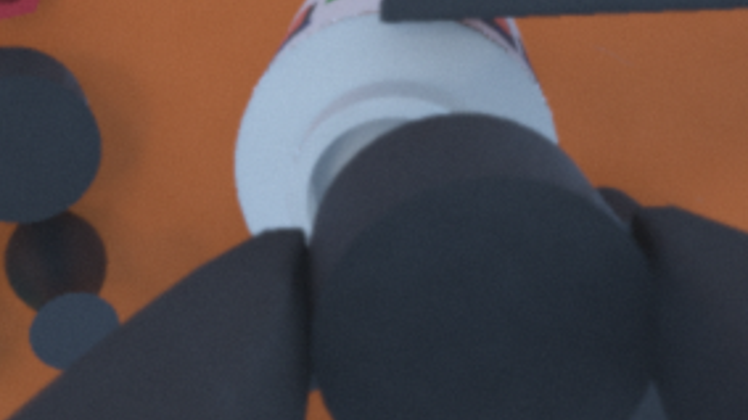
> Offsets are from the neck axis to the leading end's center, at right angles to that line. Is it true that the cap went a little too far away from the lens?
No
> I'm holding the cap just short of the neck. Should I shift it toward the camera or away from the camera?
I should shift it away from the camera.
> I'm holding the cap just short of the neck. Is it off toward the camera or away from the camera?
It's off toward the camera.
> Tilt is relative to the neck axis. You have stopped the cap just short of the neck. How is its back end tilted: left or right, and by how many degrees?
Right, 6°
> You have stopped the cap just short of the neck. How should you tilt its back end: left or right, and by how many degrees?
Left, 6°
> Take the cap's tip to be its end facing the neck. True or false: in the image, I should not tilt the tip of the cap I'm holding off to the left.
True
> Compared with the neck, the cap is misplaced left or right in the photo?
Right
